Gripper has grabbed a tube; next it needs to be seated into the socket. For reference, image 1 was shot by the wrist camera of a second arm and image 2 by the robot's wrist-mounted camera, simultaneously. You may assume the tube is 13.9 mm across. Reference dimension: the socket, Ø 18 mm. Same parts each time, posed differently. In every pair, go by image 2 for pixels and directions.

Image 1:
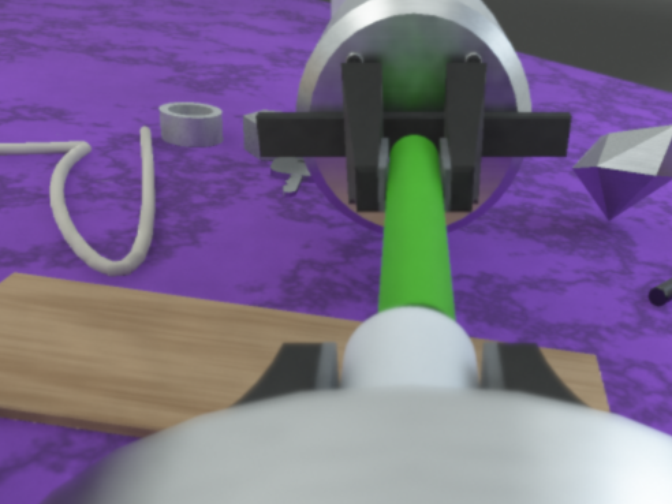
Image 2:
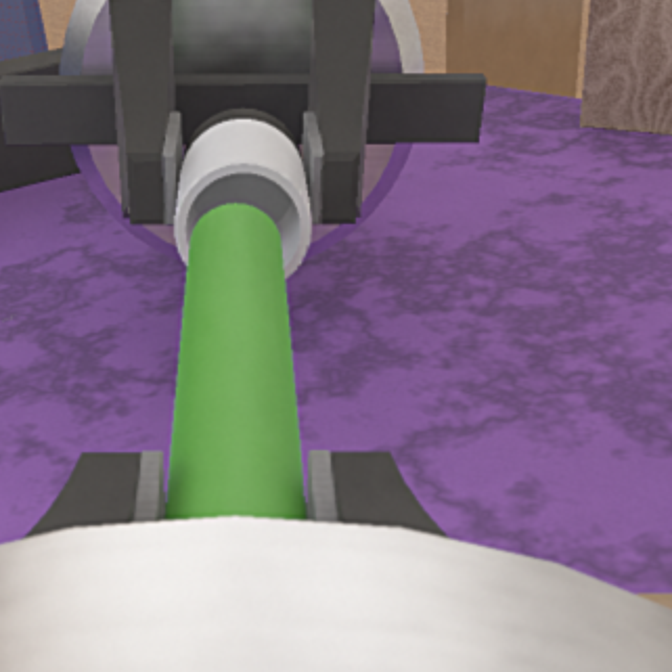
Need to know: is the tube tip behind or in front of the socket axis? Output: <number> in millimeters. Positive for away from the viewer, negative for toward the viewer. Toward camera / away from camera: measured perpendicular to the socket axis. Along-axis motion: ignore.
0.0
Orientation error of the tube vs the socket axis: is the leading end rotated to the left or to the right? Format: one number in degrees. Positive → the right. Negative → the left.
0
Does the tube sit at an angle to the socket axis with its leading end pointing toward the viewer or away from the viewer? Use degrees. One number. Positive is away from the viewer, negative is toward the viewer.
0
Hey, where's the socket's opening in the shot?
[243, 230]
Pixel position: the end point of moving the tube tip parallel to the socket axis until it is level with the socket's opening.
[235, 230]
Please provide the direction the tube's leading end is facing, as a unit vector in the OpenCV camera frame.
[0.01, -0.59, 0.80]

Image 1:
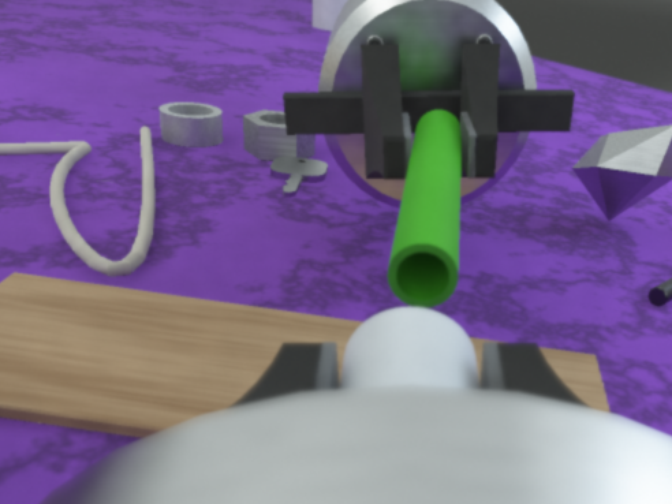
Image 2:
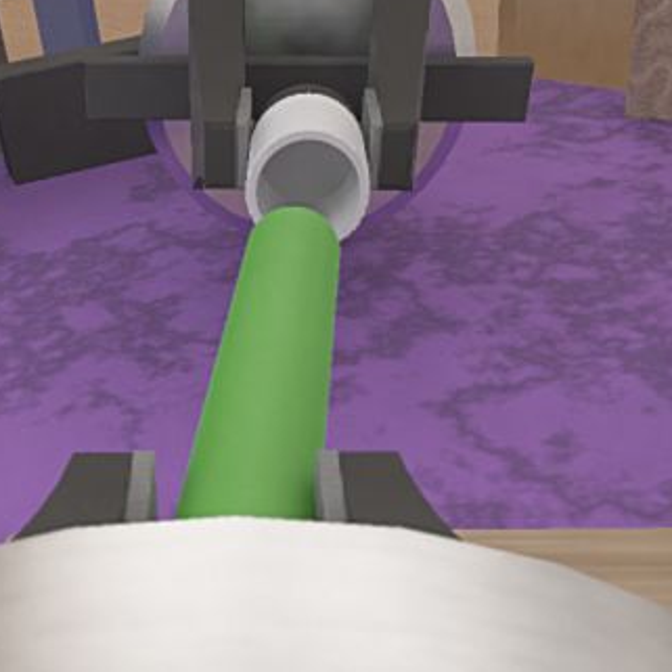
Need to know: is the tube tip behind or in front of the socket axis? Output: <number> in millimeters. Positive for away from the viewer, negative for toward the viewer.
-1.0
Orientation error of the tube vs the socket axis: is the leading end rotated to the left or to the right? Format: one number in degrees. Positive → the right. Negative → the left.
+4
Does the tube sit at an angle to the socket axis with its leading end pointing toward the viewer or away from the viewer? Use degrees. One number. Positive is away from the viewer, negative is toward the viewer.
0
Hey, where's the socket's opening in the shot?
[307, 192]
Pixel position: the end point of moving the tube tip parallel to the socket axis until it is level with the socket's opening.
[293, 187]
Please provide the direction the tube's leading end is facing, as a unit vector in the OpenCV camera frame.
[0.12, -0.59, 0.80]

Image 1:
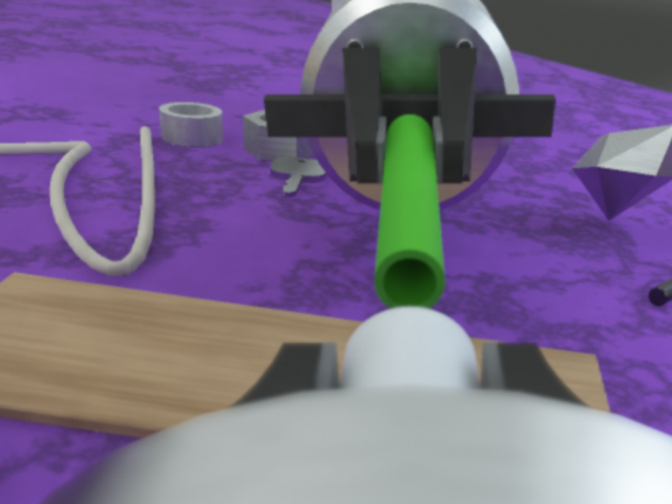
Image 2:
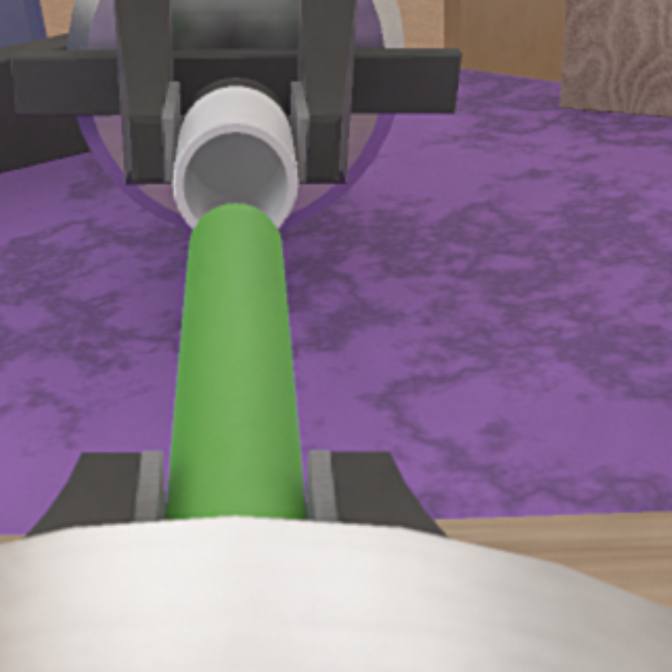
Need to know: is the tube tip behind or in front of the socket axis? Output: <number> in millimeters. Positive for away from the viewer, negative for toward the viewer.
0.0
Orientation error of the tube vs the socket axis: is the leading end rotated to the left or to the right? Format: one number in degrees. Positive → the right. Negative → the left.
0
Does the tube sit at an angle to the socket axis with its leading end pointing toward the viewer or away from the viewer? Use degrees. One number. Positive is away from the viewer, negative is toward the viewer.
0
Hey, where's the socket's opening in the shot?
[235, 185]
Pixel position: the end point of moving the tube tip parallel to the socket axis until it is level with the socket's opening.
[235, 185]
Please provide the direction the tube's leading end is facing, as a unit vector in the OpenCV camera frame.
[0.01, -0.59, 0.80]

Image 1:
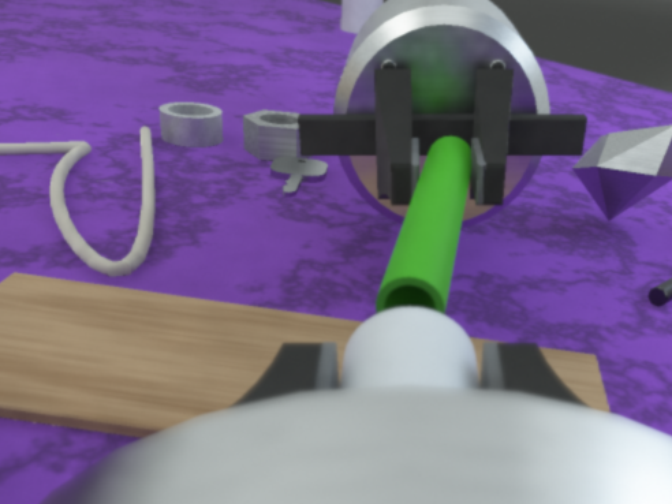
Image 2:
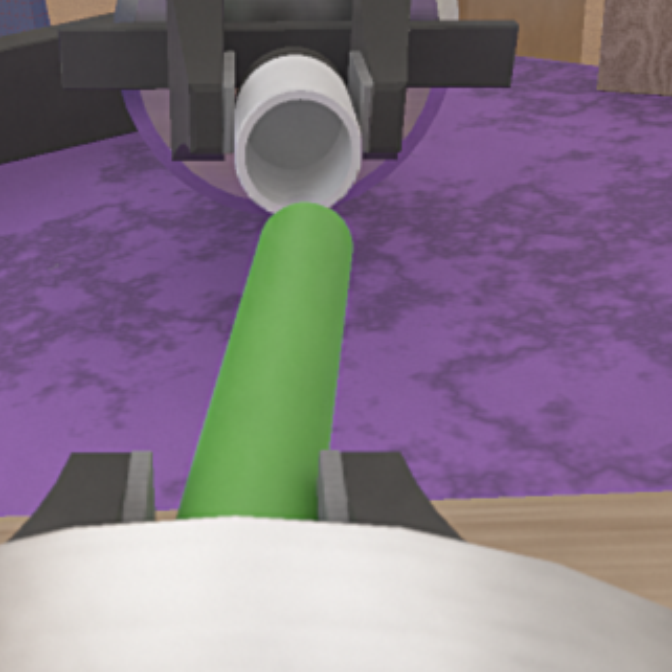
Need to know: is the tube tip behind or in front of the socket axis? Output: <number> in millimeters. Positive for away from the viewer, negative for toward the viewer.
+5.1
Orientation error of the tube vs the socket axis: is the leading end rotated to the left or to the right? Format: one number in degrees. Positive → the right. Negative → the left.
+7
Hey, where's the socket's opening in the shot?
[298, 155]
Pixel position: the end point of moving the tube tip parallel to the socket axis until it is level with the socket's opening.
[297, 186]
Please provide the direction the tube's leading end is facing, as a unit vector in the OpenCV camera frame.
[0.14, -0.59, 0.79]
